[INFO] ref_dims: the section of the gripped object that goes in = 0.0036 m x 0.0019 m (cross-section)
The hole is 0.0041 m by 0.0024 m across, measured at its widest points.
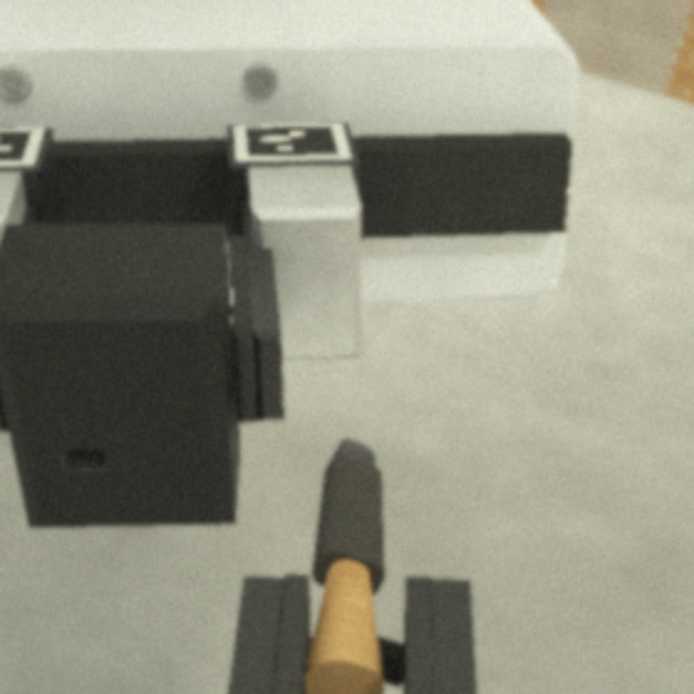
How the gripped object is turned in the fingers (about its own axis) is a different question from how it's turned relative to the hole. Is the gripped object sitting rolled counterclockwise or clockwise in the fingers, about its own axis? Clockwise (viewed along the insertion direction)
clockwise
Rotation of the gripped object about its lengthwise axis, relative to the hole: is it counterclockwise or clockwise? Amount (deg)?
clockwise, 23.0°
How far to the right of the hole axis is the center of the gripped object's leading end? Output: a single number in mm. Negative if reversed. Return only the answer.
26.4
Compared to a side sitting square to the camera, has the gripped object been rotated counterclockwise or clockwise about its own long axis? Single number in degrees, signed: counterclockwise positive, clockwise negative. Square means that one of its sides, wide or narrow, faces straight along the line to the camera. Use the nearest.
-20.6
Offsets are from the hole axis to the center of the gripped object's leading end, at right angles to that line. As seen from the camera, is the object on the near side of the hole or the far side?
near
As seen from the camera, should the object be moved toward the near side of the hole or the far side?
far
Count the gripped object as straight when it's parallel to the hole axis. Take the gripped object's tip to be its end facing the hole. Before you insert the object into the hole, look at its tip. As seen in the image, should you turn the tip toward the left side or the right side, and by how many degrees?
The left side, 3.3 degrees
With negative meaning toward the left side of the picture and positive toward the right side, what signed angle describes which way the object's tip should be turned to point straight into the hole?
-3.3°
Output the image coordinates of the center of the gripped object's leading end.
(354, 445)
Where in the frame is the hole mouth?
(84, 460)
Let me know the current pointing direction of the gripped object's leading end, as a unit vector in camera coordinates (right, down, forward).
[-0.02, -0.62, 0.78]
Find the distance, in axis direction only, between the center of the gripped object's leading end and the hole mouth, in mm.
8.1 mm
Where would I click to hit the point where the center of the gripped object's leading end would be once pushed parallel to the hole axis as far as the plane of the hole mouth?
(352, 396)
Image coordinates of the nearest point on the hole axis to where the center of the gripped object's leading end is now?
(74, 510)
